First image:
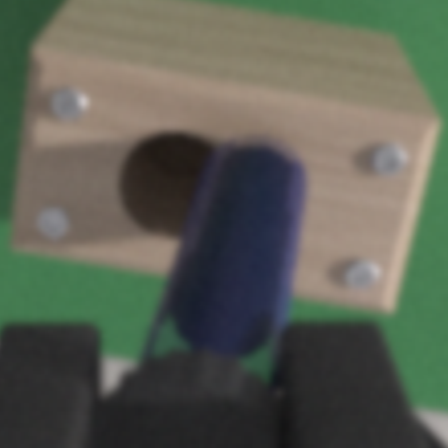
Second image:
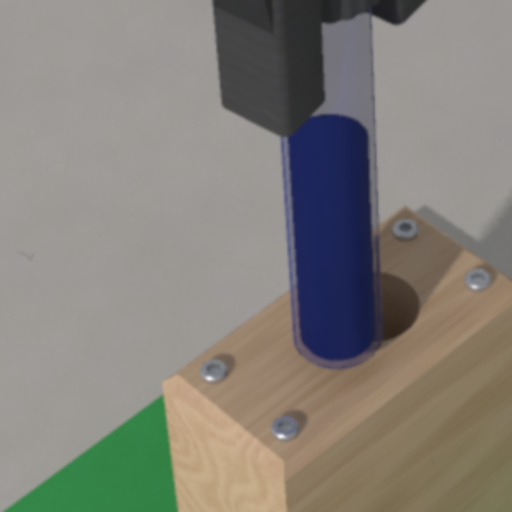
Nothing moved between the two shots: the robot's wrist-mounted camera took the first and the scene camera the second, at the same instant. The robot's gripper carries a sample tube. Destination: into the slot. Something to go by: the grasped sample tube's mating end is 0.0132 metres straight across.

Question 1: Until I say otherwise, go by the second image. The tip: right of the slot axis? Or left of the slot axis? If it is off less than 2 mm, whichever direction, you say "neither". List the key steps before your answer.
Tip at (338, 341), slot at (372, 306)
Gap along the axis ≈ 2.3 mm
Pushed straight in, it lands at (338, 352)
Its miss has a component of 35.4 px left
Scale that way ≈ 6.71 px/mm
Offset = 35.4 / 6.71 = 5.3 mm
Final answer: Left
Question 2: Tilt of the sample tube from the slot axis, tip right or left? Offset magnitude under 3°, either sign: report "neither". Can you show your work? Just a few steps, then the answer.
Tip at (338, 341)
50 mm back along its center line: (324, 62)
If it were straight, that would be at (326, 89)
The difference has a component of 1.6 px left
At about 7.49 px/mm, that's 1.6 / 7.49 = 0.2 mm
Its back end leans asin(0.2 / 50) = 0° that way
Final answer: neither
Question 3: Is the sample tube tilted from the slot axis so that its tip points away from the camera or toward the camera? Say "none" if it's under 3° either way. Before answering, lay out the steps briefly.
If it were straight, the sample tube would be seen about 42° from end-on
It's seen about 48° from end-on
Its back end leans 48 - 42 = 6° away from the camera, so its tip points toward the camera
Final answer: Toward
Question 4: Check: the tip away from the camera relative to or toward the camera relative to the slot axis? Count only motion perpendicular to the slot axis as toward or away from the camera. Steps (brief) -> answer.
The second image: tip at (338, 341), slot at (372, 306)
The first image: tip at (255, 182), slot at (174, 185)
Let g be the gap along the axis, d the offset away from the second image's camera, and s the offset to the right in the second image
s ≈ -5.3 mm
In the second image it looks -5.1 mm out along the axis: 0.68 g + 0.74 d + 0.01 s = -5.1
In the first image it looks 9.9 mm across the axis (right is positive): -0.68 d - 0.73 s = 9.9
Solving: g = 2.2 mm, d = -8.9 mm
Final answer: Toward
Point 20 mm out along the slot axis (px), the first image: (166, 235)
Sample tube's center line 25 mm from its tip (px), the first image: (236, 262)
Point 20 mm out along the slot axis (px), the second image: (369, 212)
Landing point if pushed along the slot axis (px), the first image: (255, 177)
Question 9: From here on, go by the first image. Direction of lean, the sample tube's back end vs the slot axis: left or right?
Left
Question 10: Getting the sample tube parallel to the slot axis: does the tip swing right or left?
Left
